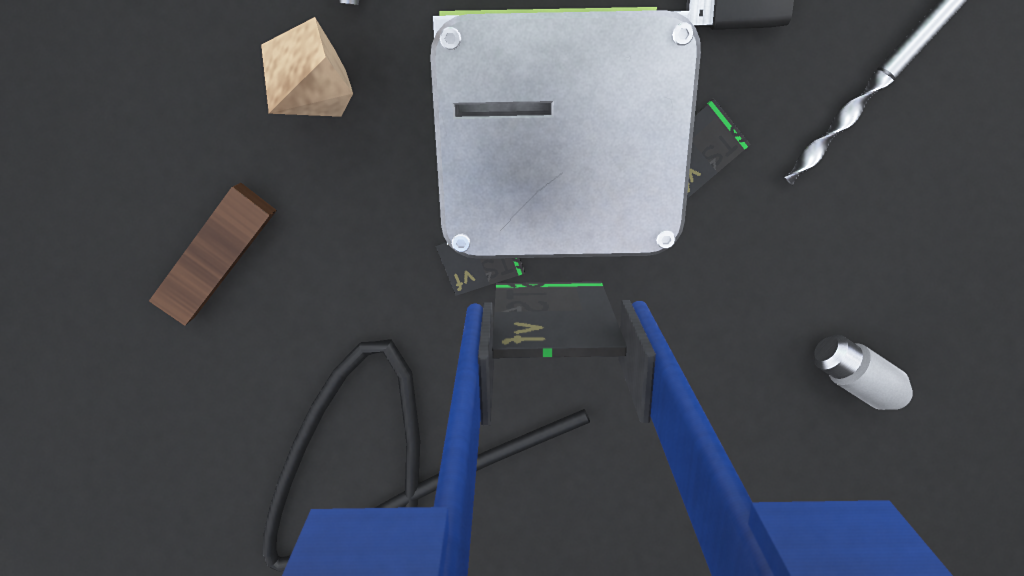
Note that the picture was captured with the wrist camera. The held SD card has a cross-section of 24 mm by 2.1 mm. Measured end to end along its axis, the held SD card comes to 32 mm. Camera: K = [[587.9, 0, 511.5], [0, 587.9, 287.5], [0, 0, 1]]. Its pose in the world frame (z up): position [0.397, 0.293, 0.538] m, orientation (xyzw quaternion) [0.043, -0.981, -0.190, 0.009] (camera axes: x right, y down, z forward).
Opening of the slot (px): (503, 110)
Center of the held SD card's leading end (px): (548, 286)
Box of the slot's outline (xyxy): [454, 103, 551, 117]
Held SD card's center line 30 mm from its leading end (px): (558, 347)
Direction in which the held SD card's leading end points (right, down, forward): [0.00, -0.37, 0.93]
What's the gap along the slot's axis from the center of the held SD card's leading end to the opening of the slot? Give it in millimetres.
Unclear when looking along the axis: probably 24 to 40 mm. A side view would settle it.
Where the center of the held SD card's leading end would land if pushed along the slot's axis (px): (541, 243)
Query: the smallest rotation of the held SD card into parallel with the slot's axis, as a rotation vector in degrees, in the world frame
[0, 0, 0]
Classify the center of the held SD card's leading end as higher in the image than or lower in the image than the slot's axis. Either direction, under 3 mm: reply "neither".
Lower
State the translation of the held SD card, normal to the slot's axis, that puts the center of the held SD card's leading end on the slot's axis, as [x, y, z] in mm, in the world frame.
[13.7, -34.9, 0.0]
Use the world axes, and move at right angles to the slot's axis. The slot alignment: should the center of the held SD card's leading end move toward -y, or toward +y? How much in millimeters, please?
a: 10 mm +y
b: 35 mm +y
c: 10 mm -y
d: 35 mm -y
d
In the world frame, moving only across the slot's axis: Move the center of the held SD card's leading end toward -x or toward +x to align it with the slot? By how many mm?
+x, 14 mm
